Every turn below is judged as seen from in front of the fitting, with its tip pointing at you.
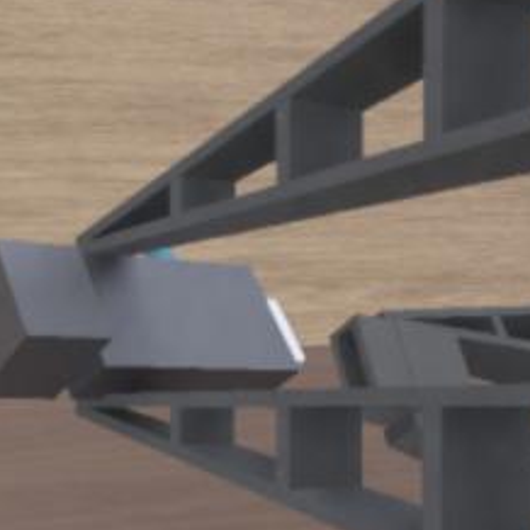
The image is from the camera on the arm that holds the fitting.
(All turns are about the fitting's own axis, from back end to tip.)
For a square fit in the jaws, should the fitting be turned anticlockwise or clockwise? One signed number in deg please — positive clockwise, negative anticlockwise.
-31
